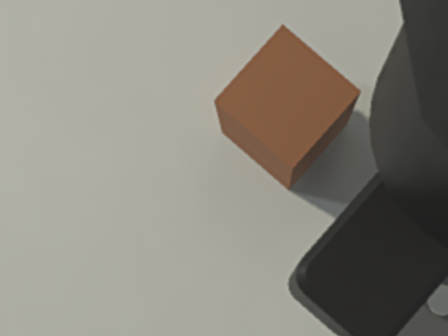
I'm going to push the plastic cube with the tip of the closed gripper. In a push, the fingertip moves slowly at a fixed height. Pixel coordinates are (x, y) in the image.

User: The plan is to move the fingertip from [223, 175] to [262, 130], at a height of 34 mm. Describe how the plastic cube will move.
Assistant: It slides along with almost no turn.
